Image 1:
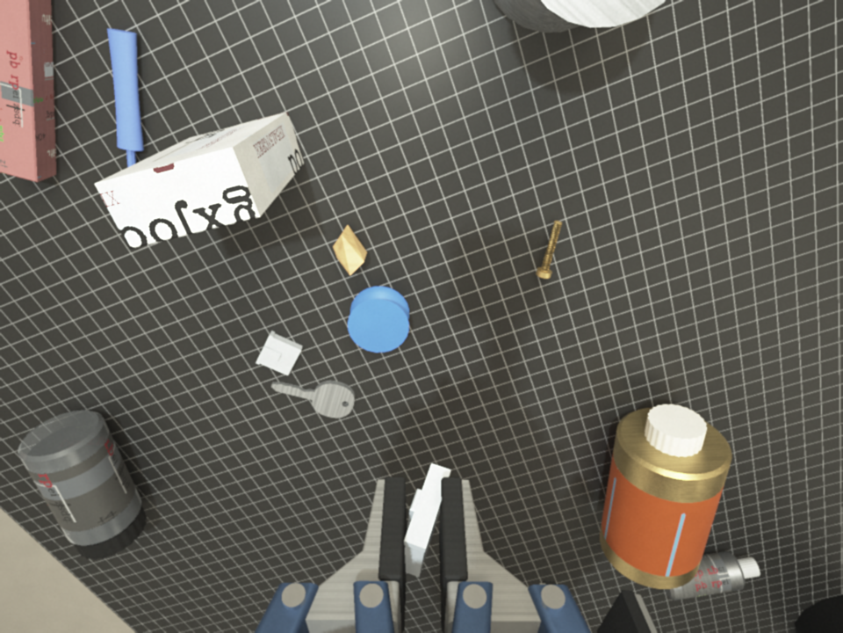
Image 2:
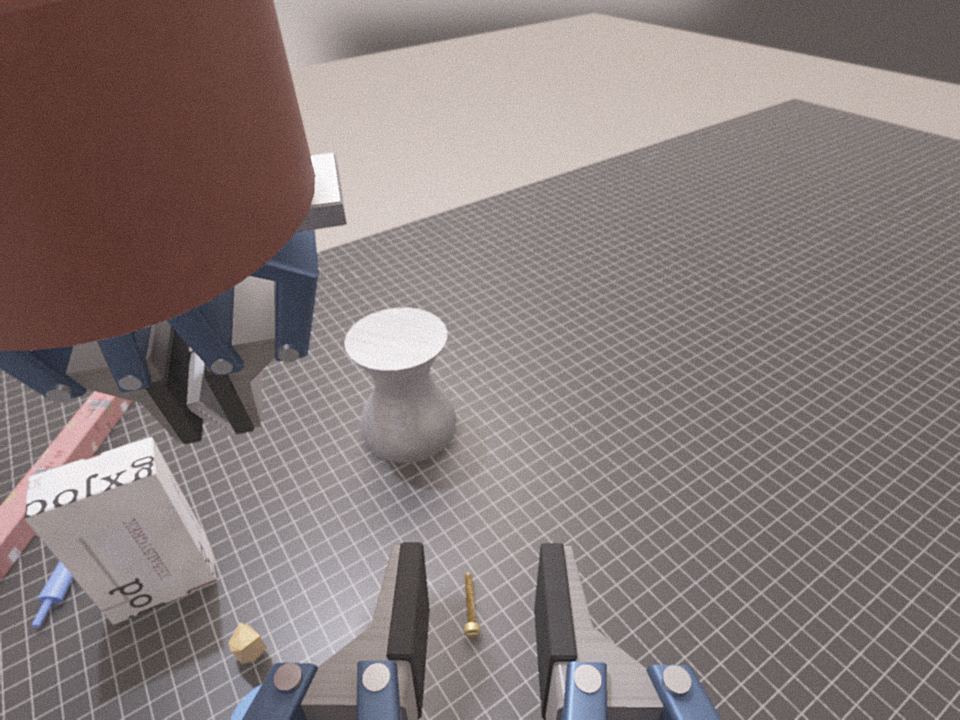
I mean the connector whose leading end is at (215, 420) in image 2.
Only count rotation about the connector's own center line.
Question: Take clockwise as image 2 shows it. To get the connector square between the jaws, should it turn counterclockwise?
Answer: No
